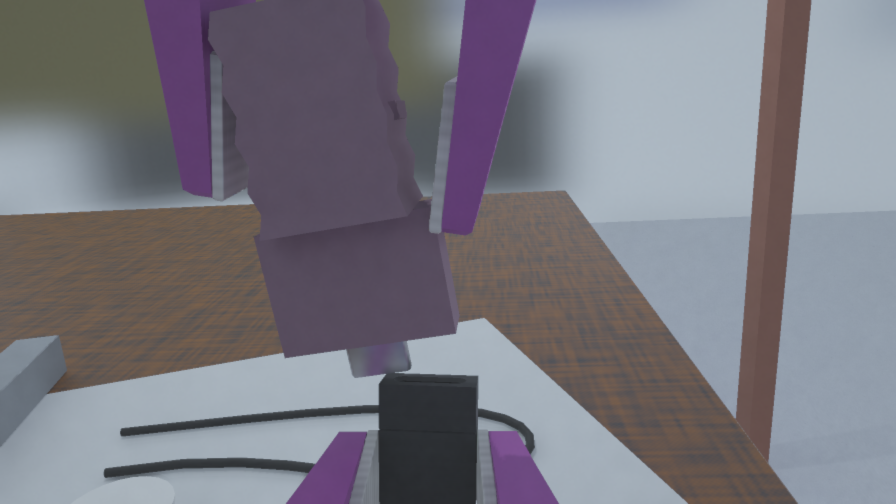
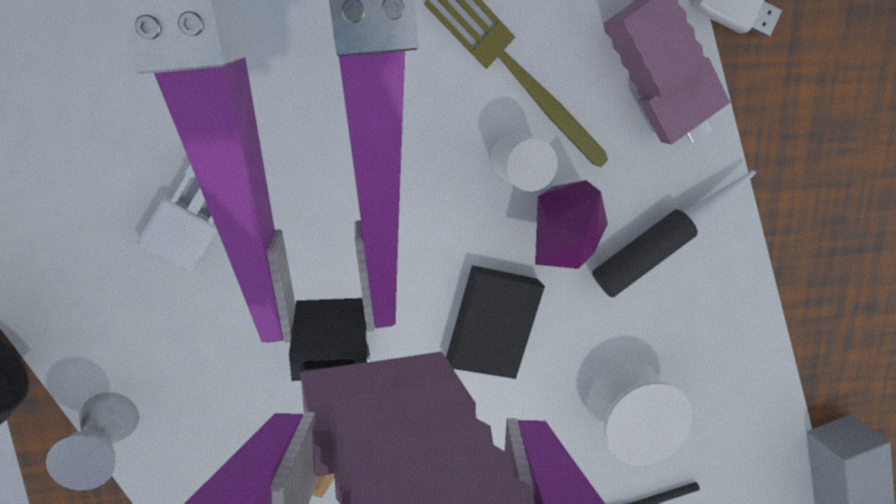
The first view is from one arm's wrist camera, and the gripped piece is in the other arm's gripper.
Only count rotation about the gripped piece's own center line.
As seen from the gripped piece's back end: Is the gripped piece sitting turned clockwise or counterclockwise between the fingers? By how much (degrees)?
counterclockwise, 2 degrees

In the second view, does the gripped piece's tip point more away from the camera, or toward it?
away
